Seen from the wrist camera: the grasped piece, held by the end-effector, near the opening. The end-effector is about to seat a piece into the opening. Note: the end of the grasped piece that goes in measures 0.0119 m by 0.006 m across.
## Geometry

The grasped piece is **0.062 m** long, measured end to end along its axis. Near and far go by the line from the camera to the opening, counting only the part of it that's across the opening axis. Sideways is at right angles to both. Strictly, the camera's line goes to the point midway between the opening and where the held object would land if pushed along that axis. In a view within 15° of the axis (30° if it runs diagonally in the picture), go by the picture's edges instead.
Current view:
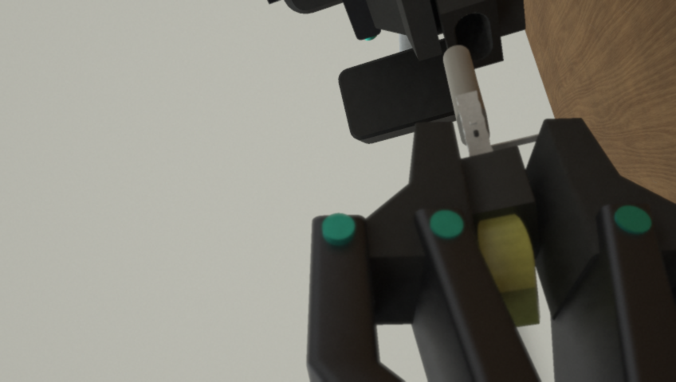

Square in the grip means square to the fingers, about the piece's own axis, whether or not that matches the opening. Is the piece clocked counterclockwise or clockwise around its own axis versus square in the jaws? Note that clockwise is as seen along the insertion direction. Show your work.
Across its tip, its midline runs from [445, 68] to [470, 61]
Square in the fingers, that would run from [445, 65] to [470, 64]
So it's rolled about 17° counterclockwise
So: Counterclockwise

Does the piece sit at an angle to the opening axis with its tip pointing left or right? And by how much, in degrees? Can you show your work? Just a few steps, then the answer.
Tip at [458, 65]
50 mm back along its center line: [502, 244]
If it were straight, that would be at [508, 244]
The difference has a component of 5.4 px left
At about 6.05 px/mm, that's 5.4 / 6.05 = 0.9 mm
Its rear end leans asin(0.9 / 50) = 1° that way, so its tip points right
So: Right, 1°

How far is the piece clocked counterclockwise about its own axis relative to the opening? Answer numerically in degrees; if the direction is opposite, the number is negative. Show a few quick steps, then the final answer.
Across its tip, its midline runs from [445, 68] to [470, 61]
Matched to the opening, that would run from [445, 68] to [470, 61]
So it's rolled about 0°
So: 0
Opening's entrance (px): [473, 38]
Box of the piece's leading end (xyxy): [443, 45, 472, 83]
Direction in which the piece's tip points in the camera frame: [-0.01, -0.77, 0.63]
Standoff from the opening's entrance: 8.0 mm
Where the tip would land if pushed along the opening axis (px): [452, 45]
